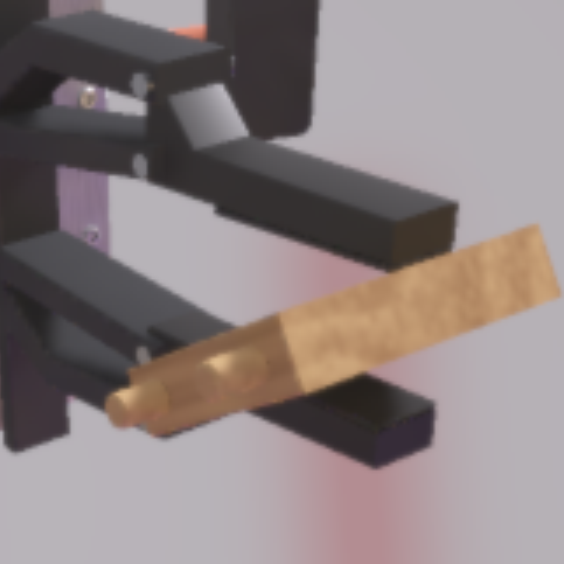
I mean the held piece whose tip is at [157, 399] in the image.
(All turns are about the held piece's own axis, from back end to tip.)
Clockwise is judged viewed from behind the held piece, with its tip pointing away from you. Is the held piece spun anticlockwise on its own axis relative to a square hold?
No
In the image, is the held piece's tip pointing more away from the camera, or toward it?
Toward
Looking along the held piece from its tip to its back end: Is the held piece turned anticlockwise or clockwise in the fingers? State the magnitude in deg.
Anticlockwise, 31°
